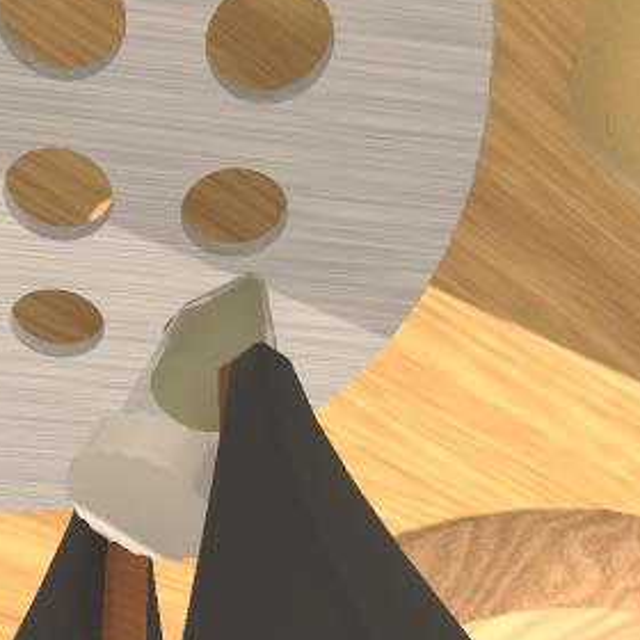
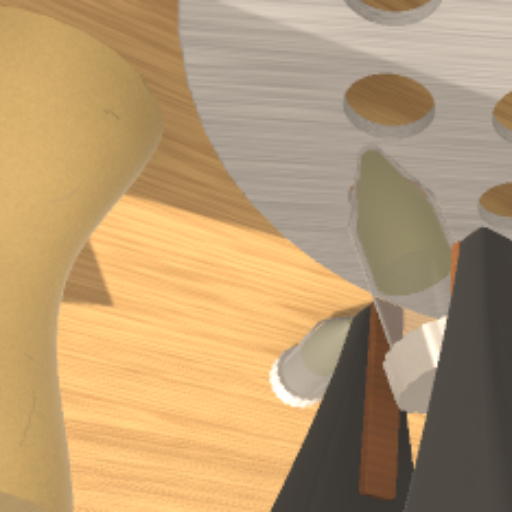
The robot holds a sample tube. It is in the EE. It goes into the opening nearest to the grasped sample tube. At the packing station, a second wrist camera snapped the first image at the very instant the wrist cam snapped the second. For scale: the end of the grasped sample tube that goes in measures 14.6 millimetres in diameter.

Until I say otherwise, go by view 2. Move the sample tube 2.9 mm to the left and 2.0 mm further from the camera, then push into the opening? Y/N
No. That move goes the wrong way. Swing the sample tube's back end 21° to the left, pivoting on its tip. Shift the sample tube 2.9 mm to the right and 2.0 mm further from the camera. Then guide it straight in.

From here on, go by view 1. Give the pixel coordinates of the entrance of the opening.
x=234, y=215

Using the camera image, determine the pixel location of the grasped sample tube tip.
x=254, y=283

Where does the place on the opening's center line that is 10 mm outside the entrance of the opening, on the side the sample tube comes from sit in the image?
x=236, y=261

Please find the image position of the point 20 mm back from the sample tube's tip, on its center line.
x=206, y=376

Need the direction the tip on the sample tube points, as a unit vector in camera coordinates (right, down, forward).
[0.35, -0.72, 0.60]

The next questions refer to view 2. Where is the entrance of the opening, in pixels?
x=389, y=107

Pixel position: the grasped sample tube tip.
x=368, y=152

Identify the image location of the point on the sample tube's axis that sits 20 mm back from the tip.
x=407, y=252

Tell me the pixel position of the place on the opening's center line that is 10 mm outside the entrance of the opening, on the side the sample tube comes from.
x=386, y=153

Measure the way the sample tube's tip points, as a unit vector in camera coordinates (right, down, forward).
[-0.35, -0.84, 0.41]

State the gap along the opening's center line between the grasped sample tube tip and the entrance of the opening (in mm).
11.7

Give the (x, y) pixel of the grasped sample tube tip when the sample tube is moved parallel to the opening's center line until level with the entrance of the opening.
x=372, y=97

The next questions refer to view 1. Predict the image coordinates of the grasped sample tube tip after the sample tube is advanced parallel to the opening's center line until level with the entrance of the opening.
x=250, y=228
